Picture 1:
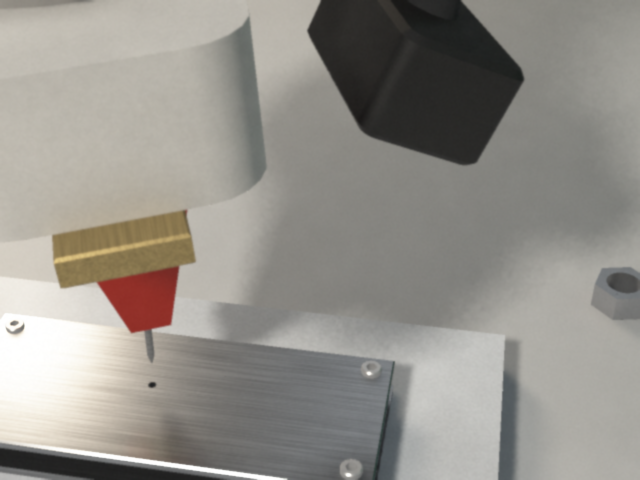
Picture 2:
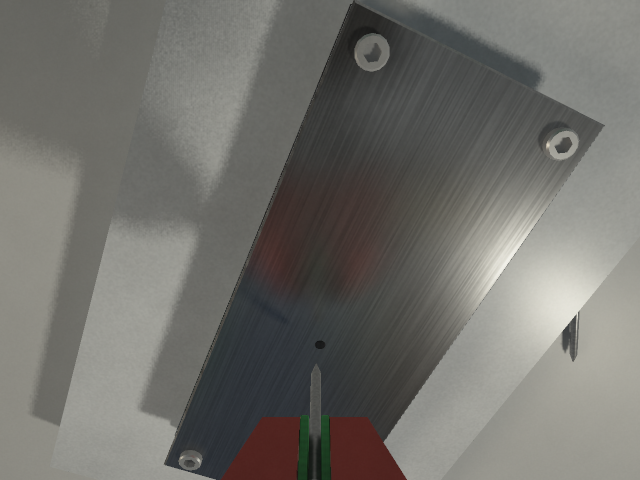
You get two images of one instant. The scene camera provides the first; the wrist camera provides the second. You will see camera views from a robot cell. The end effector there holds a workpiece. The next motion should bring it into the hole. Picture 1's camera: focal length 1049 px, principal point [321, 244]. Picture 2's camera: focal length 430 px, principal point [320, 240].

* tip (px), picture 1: [151, 363]
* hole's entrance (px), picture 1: [152, 384]
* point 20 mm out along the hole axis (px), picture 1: [145, 324]
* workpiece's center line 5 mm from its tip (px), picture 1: [150, 348]
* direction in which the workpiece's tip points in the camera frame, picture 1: [-0.01, 0.82, 0.58]
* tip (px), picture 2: [316, 364]
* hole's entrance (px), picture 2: [320, 344]
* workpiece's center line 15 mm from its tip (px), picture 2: [315, 427]
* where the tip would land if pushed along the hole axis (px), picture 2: [316, 342]
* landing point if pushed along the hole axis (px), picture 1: [154, 382]
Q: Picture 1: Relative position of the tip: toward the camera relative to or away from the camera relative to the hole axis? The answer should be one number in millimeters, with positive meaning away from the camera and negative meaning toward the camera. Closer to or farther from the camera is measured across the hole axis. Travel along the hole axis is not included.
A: 1
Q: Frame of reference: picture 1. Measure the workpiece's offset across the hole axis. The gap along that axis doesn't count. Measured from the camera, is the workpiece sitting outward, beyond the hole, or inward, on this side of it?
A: Outward
